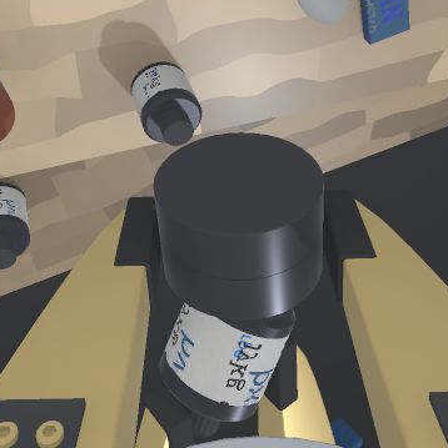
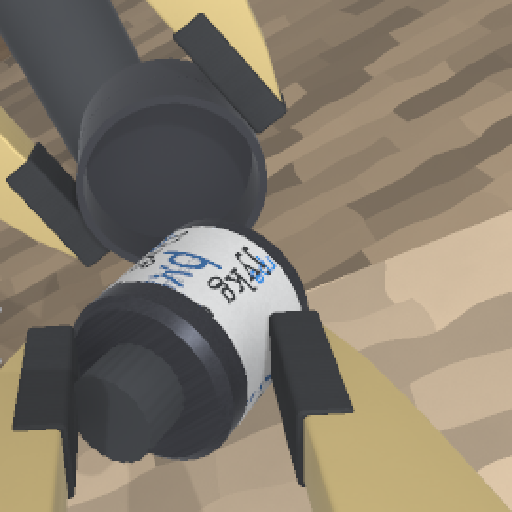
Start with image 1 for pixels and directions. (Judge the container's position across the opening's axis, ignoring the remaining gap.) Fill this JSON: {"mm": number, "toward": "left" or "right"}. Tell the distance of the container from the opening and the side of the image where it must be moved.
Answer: {"mm": 1.3, "toward": "left"}
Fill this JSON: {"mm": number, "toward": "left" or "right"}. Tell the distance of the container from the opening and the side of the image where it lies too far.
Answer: {"mm": 1.3, "toward": "right"}
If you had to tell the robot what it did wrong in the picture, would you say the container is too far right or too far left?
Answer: I'd say it's too far right.
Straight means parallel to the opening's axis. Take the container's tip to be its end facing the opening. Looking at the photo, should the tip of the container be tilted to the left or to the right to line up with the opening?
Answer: To the left.
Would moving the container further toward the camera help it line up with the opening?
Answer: Yes
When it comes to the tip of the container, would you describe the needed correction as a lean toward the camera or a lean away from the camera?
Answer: Toward
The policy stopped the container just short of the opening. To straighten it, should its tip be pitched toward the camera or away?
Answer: Its tip should be pitched toward the camera.
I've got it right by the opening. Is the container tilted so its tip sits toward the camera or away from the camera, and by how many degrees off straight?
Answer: Tip away from the camera, 22°
